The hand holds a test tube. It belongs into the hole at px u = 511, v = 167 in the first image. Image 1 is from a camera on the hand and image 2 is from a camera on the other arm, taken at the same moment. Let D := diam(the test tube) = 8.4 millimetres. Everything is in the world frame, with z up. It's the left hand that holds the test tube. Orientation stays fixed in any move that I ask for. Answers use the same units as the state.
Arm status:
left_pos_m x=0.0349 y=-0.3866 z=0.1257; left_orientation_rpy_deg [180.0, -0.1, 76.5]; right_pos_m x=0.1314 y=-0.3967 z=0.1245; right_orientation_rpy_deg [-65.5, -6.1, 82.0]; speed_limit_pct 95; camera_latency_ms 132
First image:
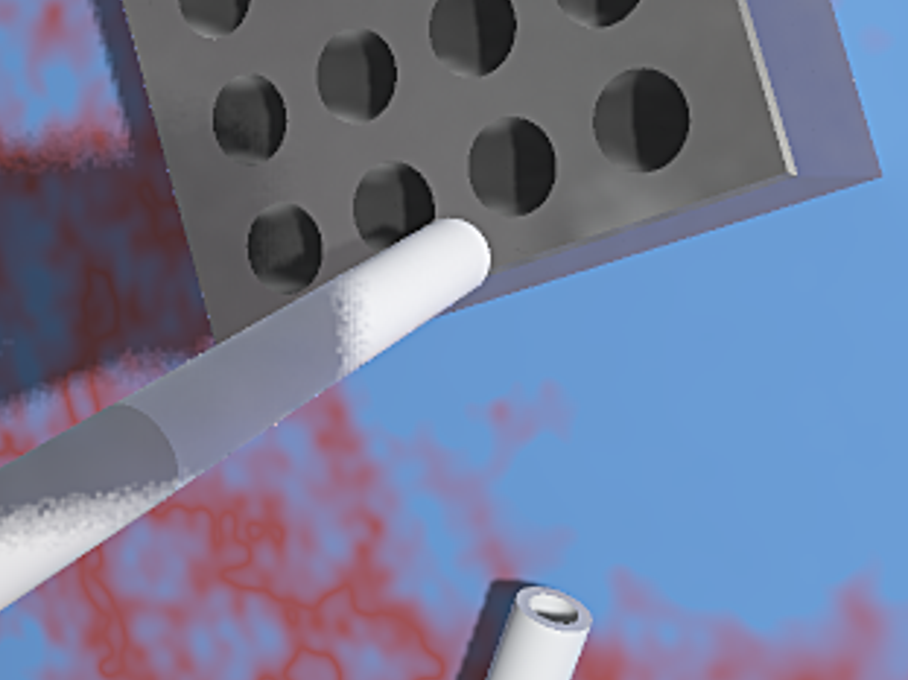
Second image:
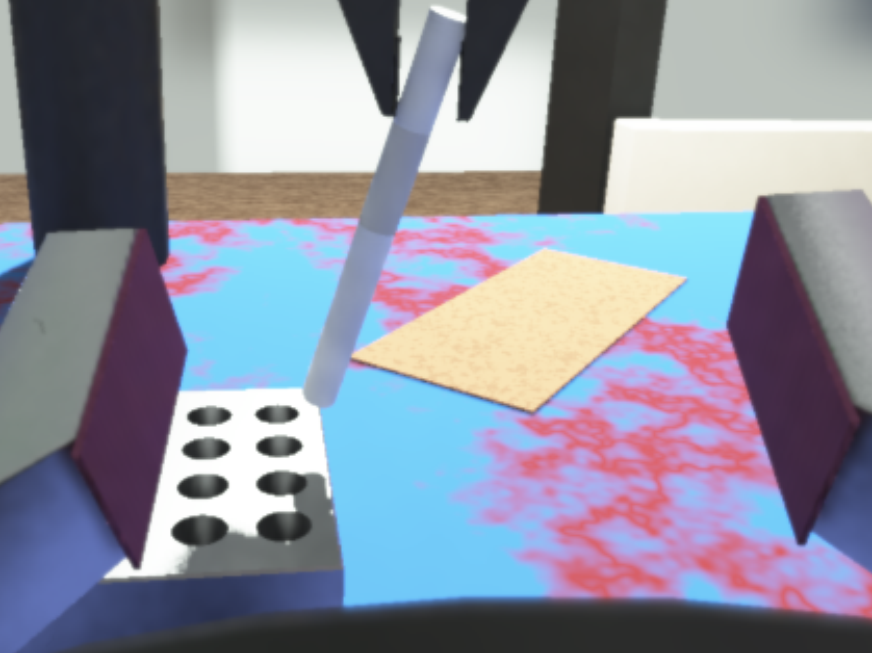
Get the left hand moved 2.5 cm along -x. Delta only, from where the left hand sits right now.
x=-0.0250 y=0.0000 z=0.0000

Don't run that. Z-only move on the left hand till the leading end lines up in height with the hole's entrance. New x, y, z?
x=0.0349 y=-0.3866 z=0.1123
